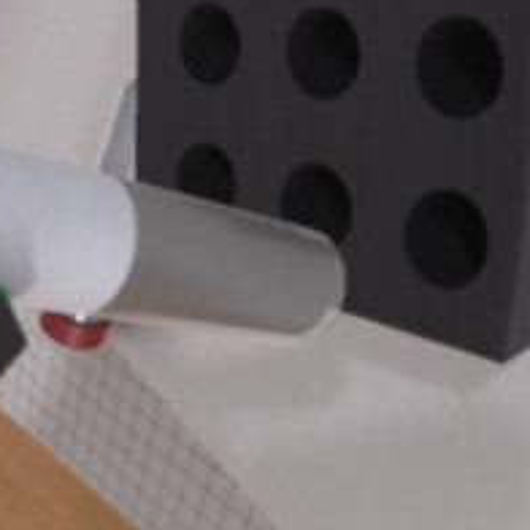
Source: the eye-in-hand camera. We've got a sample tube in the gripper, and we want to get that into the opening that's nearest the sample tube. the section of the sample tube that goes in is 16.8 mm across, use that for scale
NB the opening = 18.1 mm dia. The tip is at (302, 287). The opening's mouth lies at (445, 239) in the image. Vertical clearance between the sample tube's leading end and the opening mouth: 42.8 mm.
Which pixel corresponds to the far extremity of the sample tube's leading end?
(264, 298)
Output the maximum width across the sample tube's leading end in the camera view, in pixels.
104
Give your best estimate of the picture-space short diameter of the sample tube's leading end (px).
79
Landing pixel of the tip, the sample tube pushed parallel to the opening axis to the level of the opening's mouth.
(438, 241)
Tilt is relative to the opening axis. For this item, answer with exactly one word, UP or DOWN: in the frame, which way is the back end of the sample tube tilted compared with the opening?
UP
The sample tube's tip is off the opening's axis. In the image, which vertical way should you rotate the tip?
Up
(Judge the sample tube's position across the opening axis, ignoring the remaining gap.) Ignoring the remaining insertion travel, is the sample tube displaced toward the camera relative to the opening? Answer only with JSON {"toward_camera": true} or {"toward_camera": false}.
{"toward_camera": false}
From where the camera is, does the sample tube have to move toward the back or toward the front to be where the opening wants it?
front
